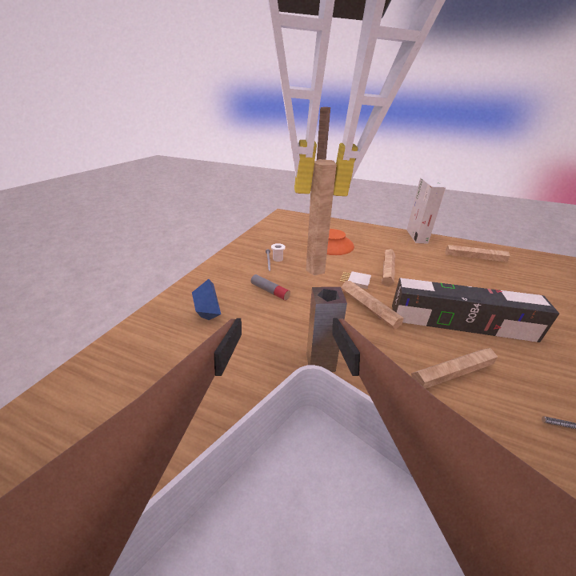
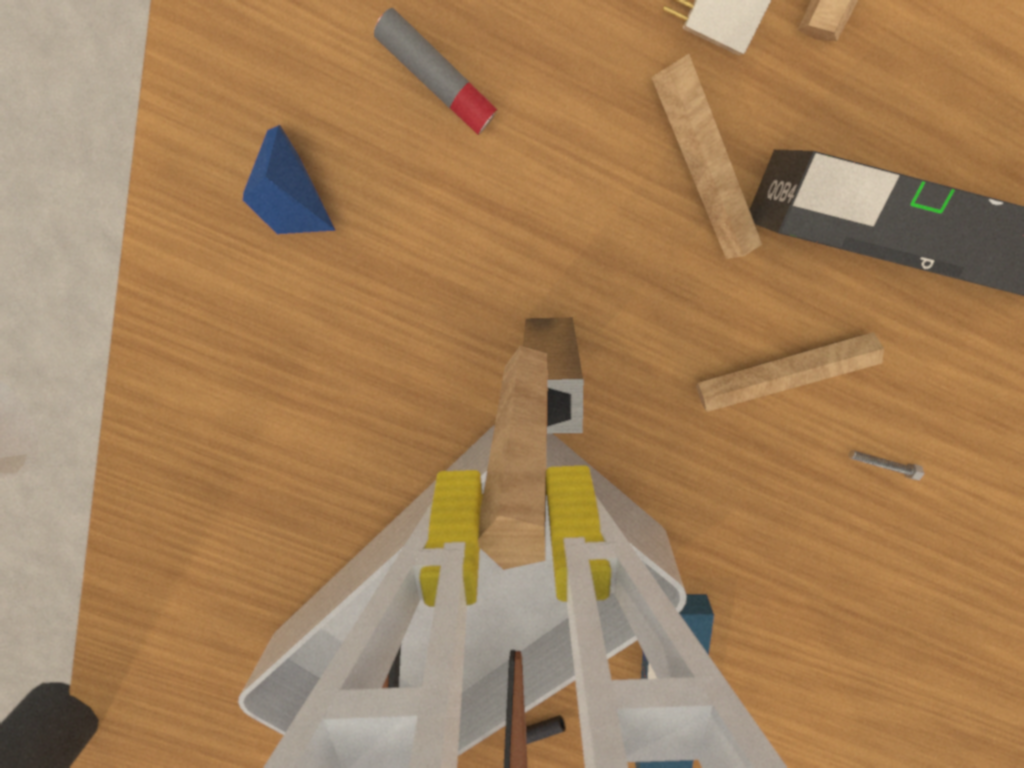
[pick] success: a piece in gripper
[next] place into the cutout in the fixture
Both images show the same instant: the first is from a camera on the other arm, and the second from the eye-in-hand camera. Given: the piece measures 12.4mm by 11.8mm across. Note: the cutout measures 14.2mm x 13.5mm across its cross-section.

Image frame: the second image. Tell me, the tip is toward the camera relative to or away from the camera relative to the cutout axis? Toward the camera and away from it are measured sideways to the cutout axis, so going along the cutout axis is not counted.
Toward
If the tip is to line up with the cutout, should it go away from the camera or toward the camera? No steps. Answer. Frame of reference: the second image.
Away
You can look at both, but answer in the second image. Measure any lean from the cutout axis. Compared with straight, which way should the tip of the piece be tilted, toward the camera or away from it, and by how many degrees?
Away from the camera, 3.7°
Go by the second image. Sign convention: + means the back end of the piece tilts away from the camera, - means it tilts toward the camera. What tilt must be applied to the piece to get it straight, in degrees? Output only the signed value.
-3.7
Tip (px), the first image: (315, 270)
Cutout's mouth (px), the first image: (328, 294)
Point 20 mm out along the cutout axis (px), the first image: (332, 266)
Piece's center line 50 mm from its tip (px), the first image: (322, 194)
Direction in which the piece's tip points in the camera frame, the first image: [-0.01, 0.79, 0.62]
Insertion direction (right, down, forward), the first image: [-0.02, 0.82, 0.57]
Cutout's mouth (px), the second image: (551, 407)
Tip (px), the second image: (528, 366)
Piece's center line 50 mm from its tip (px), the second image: (518, 480)
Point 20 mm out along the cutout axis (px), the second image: (552, 441)
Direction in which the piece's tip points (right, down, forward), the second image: [0.06, -0.47, 0.88]
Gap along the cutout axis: 8 mm
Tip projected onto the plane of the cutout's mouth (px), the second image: (528, 355)
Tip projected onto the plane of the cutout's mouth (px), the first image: (314, 280)
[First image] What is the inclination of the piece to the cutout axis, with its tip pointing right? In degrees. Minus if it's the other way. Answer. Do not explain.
0.0
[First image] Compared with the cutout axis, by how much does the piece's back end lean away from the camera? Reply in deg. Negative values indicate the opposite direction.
-3.7
